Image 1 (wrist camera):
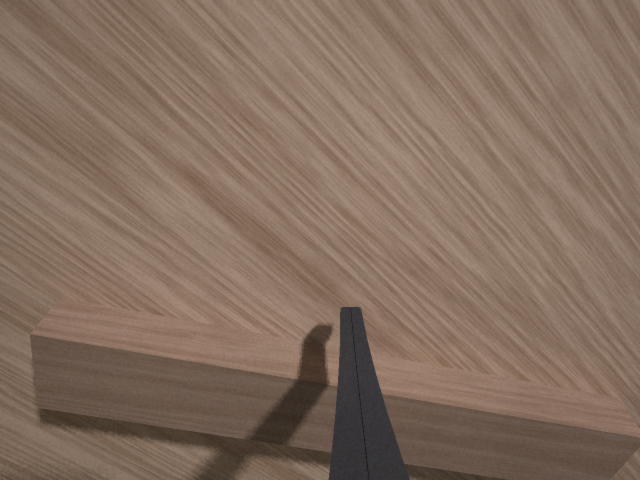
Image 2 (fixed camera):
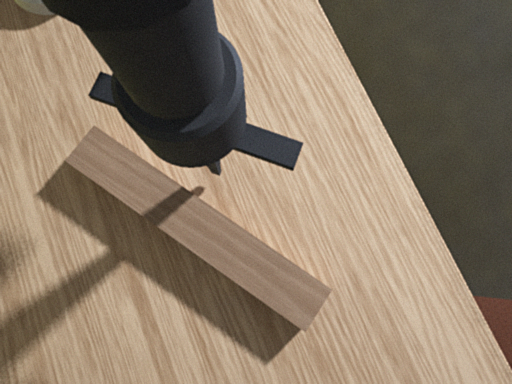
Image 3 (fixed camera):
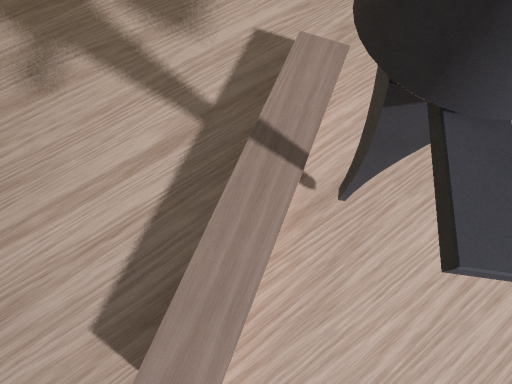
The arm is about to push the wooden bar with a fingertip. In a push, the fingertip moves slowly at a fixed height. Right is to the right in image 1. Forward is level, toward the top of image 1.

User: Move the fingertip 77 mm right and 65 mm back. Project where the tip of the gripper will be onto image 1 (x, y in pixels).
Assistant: (513, 424)

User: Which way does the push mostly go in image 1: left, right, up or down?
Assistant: right

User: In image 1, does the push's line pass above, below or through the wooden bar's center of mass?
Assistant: Above it

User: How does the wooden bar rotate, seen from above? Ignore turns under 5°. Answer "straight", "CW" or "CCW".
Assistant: CW

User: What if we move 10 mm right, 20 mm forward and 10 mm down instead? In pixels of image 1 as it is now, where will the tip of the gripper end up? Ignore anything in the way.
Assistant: (376, 252)

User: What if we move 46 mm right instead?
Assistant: (469, 310)
